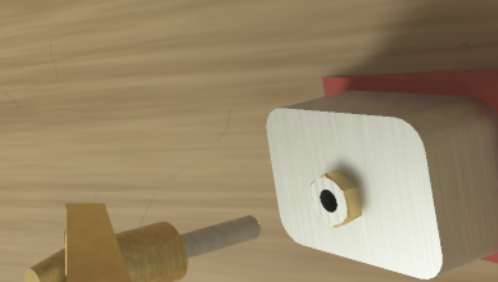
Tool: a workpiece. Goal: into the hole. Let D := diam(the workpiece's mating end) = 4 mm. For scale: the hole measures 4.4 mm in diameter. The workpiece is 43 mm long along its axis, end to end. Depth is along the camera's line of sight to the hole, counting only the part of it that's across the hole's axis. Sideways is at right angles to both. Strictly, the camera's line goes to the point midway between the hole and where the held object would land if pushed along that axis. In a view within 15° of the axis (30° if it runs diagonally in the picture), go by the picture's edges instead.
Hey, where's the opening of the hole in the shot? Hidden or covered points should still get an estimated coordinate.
(328, 200)
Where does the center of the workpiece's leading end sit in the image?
(255, 226)
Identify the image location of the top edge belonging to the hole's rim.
(323, 189)
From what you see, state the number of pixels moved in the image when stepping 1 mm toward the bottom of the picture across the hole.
5.6
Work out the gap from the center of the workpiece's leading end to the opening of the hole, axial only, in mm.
22 mm
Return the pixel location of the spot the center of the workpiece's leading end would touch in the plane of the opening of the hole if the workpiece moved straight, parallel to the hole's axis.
(346, 196)
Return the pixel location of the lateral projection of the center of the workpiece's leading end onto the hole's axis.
(238, 229)
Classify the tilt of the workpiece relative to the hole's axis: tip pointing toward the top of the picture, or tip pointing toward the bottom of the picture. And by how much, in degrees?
Down, 1.3 degrees
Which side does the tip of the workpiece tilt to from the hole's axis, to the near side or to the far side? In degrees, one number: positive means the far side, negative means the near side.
1.3
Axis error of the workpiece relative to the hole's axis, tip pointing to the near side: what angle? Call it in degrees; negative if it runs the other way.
-1.3
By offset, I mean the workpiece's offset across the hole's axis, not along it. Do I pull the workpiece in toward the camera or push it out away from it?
Push it out away from the camera, 5 mm.
